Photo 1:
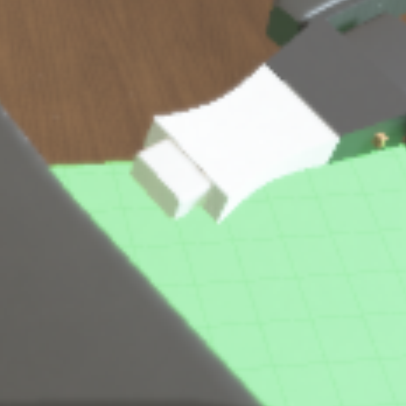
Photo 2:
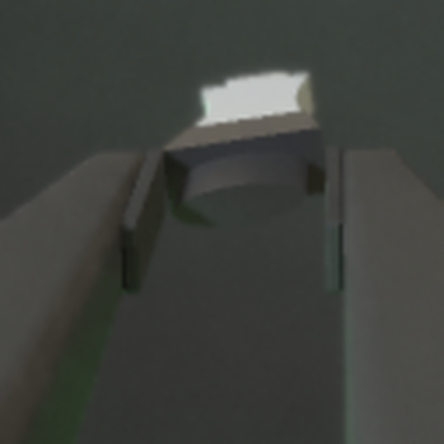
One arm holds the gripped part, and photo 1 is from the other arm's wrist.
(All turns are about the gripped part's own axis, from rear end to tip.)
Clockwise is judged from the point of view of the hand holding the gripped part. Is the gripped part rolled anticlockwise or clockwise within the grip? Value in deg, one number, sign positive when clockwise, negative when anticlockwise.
-8
